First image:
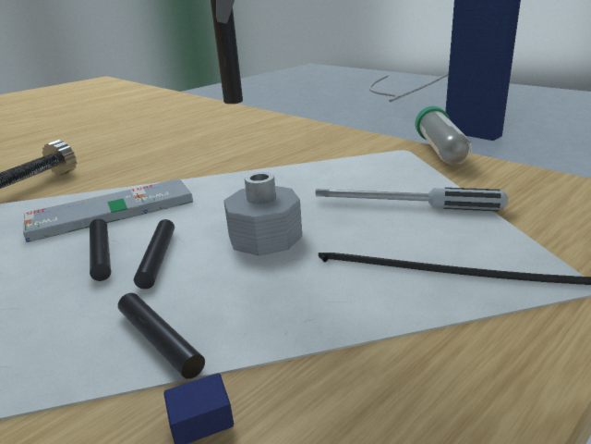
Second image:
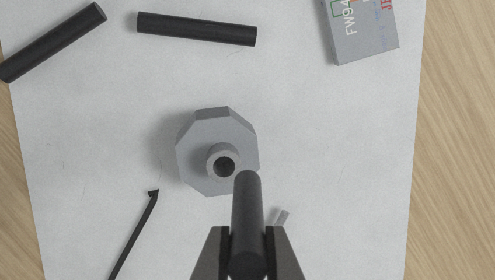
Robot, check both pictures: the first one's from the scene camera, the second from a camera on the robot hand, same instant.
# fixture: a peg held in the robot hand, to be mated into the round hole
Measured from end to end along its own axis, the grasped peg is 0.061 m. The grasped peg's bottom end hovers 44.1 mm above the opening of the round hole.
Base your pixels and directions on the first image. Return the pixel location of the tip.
(233, 101)

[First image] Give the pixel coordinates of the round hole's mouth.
(259, 177)

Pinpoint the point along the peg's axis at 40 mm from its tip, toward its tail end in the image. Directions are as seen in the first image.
(224, 24)

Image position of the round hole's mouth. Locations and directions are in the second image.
(224, 167)

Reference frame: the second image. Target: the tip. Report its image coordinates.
(247, 182)

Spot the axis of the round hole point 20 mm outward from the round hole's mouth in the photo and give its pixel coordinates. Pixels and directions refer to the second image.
(226, 182)

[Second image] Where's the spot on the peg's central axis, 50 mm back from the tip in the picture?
(247, 248)

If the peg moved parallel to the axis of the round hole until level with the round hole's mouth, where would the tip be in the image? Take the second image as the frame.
(238, 148)

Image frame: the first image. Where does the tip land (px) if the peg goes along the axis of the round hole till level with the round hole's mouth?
(242, 175)

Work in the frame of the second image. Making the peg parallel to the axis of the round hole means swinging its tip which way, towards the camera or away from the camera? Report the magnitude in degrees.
Towards, 1°

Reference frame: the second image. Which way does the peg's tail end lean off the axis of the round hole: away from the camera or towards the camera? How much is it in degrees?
Towards, 1°

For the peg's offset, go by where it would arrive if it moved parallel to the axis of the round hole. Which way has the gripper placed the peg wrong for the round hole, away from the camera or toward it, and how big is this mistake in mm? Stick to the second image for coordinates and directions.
Toward the camera, 7.9 mm.

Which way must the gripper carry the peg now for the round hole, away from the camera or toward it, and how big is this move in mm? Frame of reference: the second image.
Away from the camera, 7.9 mm.

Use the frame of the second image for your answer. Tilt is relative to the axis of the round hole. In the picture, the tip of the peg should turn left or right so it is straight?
left

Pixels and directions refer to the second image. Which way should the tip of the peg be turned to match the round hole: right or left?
Left
